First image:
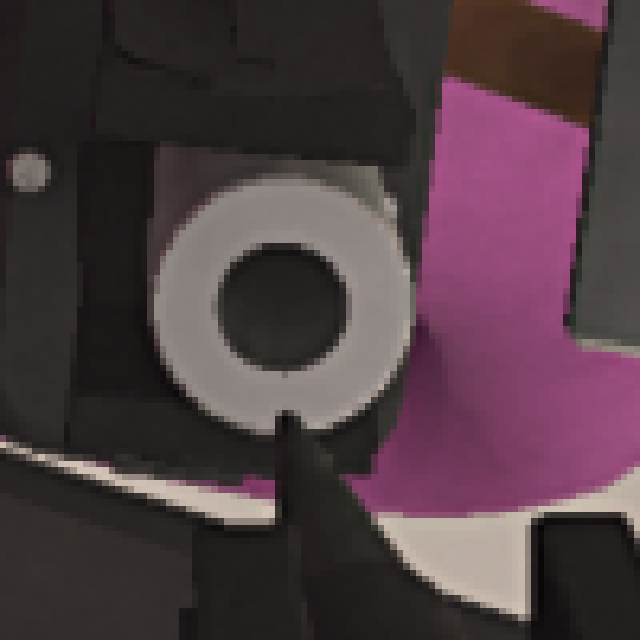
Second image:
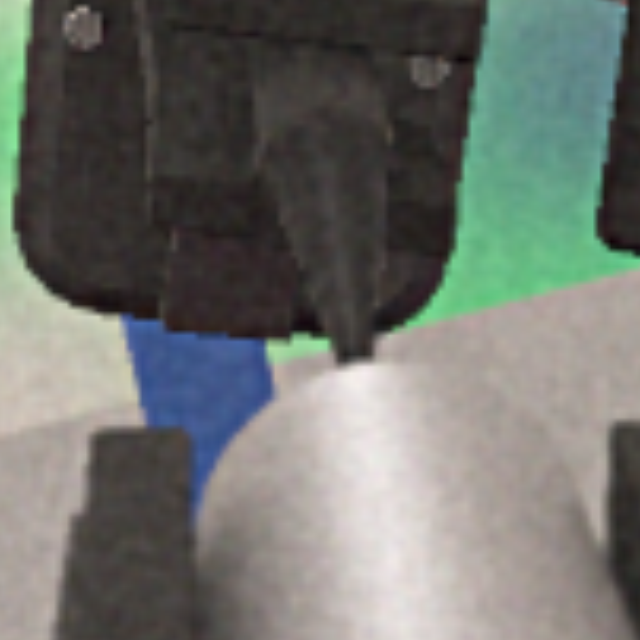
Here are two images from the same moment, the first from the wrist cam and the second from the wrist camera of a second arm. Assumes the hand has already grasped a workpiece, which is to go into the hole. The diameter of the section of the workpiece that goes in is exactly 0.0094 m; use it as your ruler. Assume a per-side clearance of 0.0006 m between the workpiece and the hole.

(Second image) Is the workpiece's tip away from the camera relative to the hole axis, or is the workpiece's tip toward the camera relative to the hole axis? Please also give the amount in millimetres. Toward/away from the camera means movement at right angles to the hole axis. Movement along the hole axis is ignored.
0.8 mm away
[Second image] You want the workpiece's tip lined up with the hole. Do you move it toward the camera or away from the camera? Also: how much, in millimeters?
0.8 mm toward
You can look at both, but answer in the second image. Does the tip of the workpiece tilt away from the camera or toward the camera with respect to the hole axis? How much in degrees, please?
3 degrees away
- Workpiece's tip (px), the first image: [287, 423]
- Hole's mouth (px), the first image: [282, 307]
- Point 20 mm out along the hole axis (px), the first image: [291, 373]
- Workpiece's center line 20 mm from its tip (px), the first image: [317, 510]
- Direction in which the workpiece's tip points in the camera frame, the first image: [-0.16, -0.37, 0.92]
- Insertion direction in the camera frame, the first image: [-0.10, -0.37, 0.92]
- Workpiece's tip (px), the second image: [358, 376]
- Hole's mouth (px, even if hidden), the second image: [390, 546]
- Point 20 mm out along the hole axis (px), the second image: [368, 433]
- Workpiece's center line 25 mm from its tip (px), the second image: [340, 256]
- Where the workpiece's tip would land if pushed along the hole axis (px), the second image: [394, 560]
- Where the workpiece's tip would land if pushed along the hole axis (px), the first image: [272, 303]
